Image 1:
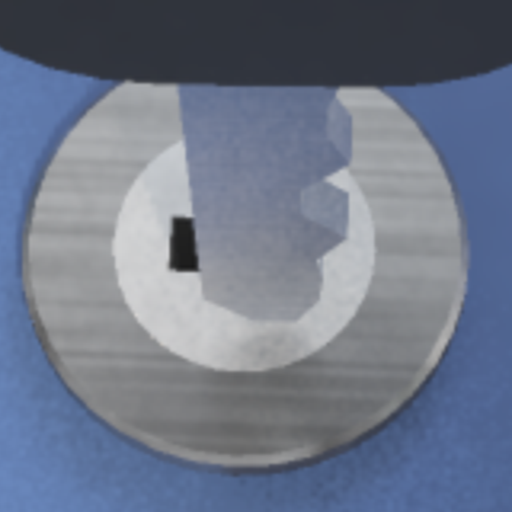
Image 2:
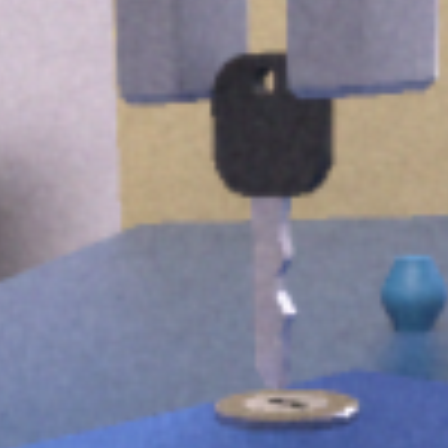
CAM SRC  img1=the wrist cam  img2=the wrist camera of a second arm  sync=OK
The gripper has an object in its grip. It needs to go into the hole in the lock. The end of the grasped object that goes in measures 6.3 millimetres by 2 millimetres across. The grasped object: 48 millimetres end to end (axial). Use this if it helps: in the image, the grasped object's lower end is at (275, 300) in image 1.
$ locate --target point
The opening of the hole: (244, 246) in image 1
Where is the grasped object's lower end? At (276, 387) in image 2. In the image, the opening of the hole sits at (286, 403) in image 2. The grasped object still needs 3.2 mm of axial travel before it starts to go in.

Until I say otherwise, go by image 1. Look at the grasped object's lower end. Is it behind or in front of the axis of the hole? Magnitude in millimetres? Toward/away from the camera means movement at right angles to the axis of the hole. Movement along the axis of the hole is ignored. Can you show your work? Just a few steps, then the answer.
Image 1: tip at (275, 300), hole at (244, 246)
Image 2: tip at (276, 387), hole at (286, 403)
Let g be the gap along the axis, d the offset away from image 1's camera, and s the offset to the right in image 1
s ≈ 1.3 mm
In image 1 it looks -2.5 mm out along the axis: 0.34 g + 0.94 d - 0.02 s = -2.5
In image 2 it looks 2.3 mm out along the axis: 0.98 g + 0.17 d - 0.13 s = 2.3
Solving: g = 3.2 mm, d = -3.8 mm
Answer: 3.8 mm in front

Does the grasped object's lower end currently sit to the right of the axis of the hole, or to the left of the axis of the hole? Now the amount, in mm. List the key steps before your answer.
Tip at (275, 300), hole at (244, 246)
Gap along the axis ≈ 3.2 mm
Pushed straight in, it lands at (275, 322)
Its miss has a component of 27.8 px to the right
Scale that way ≈ 21.42 px/mm
Offset = 27.8 / 21.42 = 1.3 mm
Answer: 1.3 mm right
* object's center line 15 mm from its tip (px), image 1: (271, 179)
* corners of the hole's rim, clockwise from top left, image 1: (171, 216), (320, 222), (318, 277), (168, 271)
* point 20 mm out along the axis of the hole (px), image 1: (233, 73)
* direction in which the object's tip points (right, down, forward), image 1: [0.02, 0.25, 0.97]
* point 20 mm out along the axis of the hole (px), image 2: (283, 268)
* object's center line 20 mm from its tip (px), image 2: (273, 250)
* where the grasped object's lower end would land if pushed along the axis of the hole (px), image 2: (276, 408)
